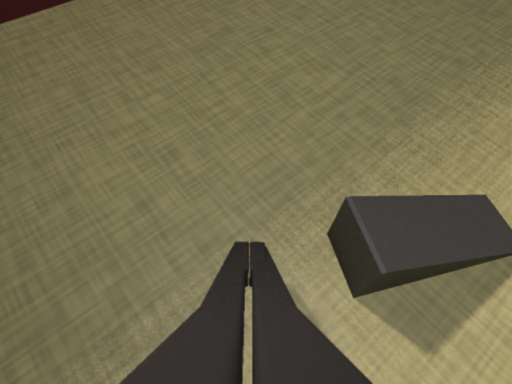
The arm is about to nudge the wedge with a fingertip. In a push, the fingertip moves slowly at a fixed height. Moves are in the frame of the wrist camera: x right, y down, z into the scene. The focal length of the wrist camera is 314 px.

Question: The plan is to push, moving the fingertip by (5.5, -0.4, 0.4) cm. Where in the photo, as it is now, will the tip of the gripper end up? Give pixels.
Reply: (382, 237)

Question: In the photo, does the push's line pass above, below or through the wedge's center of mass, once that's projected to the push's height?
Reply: Through it

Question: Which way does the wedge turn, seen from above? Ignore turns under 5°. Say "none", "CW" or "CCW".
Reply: none

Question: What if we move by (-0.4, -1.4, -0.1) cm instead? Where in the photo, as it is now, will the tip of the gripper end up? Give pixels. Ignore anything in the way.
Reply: (237, 214)

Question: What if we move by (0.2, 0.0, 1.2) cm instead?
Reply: (253, 244)

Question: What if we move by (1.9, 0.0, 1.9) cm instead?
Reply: (291, 242)

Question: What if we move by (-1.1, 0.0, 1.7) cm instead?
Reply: (226, 242)
